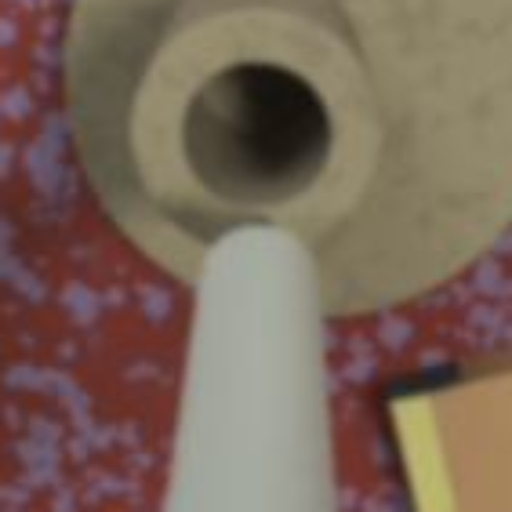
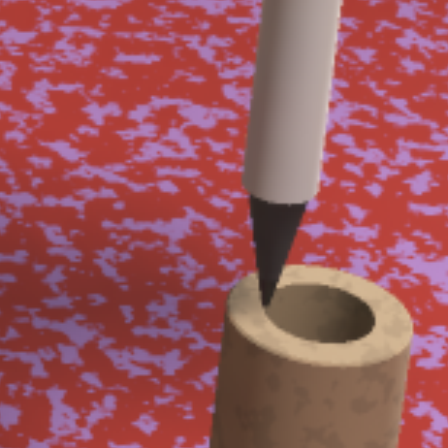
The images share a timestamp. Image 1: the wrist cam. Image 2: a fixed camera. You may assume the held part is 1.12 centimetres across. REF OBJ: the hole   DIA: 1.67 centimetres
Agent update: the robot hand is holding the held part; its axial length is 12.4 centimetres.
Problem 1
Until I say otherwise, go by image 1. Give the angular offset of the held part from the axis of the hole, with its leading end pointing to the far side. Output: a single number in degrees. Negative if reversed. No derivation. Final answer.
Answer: 0
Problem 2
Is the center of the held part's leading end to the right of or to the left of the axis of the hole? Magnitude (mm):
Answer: Right, 0.9 mm
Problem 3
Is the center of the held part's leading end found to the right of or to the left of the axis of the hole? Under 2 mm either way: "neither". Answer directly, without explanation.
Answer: neither
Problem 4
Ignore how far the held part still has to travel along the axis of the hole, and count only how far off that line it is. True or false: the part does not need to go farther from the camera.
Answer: True
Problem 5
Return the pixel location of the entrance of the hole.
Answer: [256, 135]
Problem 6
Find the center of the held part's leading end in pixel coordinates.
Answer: [260, 220]
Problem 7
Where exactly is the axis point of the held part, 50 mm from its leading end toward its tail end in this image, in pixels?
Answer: [254, 411]
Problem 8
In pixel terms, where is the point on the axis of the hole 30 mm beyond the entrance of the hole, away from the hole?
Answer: [252, 214]
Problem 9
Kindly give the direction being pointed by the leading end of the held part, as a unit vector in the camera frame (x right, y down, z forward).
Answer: [0.01, -0.36, 0.93]
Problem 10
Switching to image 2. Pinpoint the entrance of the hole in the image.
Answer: [319, 312]
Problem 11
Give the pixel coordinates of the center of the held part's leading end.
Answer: [265, 305]
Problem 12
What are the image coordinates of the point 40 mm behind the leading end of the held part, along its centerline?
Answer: [294, 61]
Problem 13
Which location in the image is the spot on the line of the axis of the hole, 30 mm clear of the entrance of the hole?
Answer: [342, 133]
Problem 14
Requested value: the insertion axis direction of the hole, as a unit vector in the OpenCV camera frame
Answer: [-0.07, 0.95, 0.30]
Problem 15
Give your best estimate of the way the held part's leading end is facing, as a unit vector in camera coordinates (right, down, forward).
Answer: [-0.07, 0.95, 0.30]
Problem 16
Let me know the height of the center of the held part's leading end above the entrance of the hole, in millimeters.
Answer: 2.3 mm
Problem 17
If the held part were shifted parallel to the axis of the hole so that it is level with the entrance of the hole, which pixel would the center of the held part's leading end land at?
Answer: [263, 319]
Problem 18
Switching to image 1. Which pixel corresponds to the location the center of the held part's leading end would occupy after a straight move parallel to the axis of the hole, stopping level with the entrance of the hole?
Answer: [261, 214]
